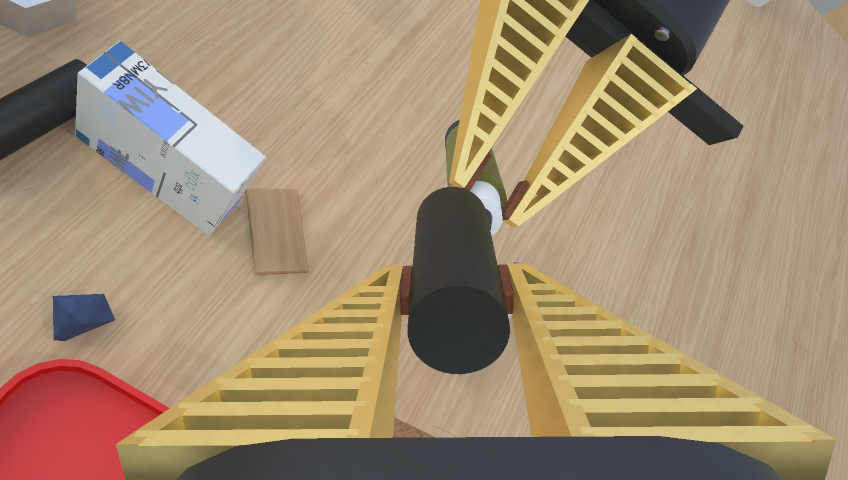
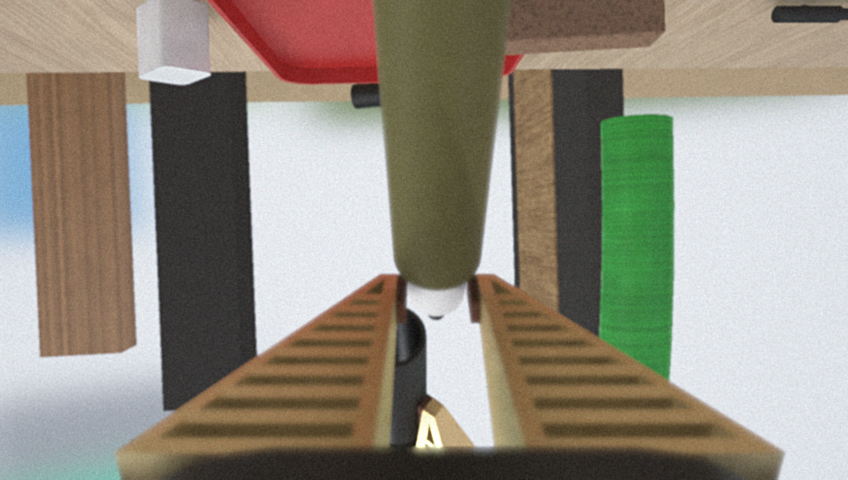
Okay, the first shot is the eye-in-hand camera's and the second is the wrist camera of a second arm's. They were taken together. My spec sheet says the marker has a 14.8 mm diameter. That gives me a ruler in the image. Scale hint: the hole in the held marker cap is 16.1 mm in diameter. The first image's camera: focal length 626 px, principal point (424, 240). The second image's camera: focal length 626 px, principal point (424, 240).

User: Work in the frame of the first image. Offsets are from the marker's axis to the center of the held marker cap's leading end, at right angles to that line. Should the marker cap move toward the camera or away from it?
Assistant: away

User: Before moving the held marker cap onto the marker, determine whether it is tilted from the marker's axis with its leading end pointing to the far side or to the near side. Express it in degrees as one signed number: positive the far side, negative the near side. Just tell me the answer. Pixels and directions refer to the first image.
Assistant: 0.0

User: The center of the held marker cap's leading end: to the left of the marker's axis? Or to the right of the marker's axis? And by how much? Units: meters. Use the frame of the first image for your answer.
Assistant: left, 0.0082 m

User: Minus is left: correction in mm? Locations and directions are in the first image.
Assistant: 8.2 mm

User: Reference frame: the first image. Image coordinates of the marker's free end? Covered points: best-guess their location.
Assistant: (482, 231)

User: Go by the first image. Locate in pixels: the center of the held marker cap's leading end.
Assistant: (451, 220)

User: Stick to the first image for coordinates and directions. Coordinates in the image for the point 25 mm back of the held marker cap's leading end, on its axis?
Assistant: (454, 258)

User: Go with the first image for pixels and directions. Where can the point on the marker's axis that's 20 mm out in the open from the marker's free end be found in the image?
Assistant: (487, 260)

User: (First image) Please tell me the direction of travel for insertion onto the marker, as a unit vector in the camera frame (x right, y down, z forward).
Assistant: [0.02, -0.39, 0.92]

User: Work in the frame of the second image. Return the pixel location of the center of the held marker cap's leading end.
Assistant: (390, 335)

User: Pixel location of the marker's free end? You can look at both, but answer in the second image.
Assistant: (436, 312)

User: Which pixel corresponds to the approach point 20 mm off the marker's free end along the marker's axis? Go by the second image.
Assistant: (435, 349)

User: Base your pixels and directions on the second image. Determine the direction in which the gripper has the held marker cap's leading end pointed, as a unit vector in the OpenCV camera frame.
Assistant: [-0.01, -0.60, -0.80]

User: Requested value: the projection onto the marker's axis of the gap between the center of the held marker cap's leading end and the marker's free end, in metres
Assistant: 0.0105 m

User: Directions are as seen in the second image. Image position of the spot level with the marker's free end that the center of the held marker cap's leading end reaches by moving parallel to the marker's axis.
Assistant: (388, 315)

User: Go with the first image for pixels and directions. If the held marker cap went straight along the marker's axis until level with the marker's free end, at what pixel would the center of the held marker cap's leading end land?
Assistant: (451, 206)
